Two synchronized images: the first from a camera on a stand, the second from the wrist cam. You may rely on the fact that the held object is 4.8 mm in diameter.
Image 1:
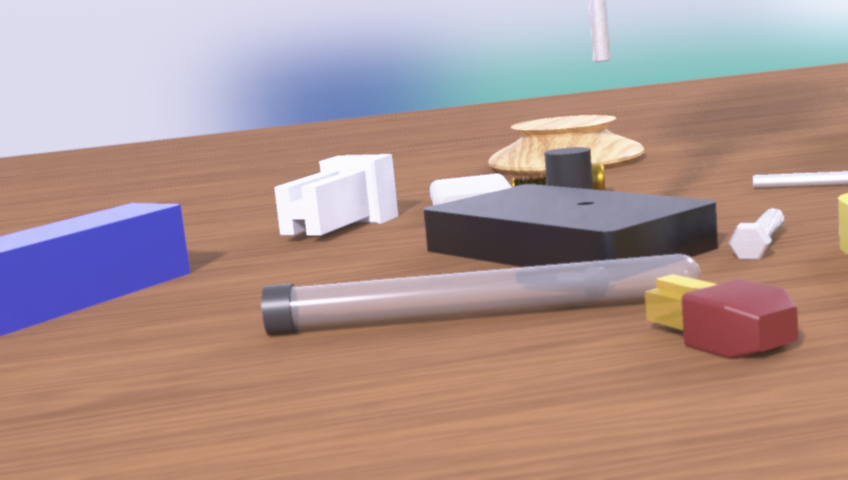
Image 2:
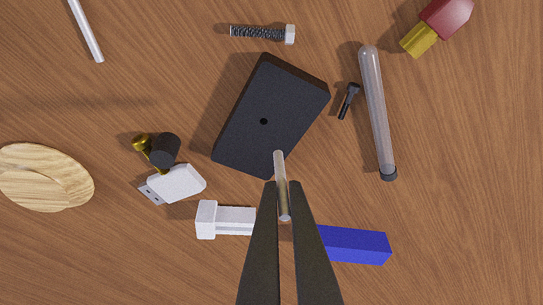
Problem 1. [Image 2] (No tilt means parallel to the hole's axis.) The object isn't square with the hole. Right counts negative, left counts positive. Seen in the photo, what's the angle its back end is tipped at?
-2.5°
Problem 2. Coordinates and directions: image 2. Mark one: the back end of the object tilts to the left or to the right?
right
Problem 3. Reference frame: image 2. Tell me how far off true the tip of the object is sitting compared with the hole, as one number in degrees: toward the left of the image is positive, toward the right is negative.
2.5°
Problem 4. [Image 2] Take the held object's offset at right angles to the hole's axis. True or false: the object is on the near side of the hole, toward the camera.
True
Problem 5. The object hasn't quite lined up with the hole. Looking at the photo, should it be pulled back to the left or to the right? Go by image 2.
It should be pulled back to the left.
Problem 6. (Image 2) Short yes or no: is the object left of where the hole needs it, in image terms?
No
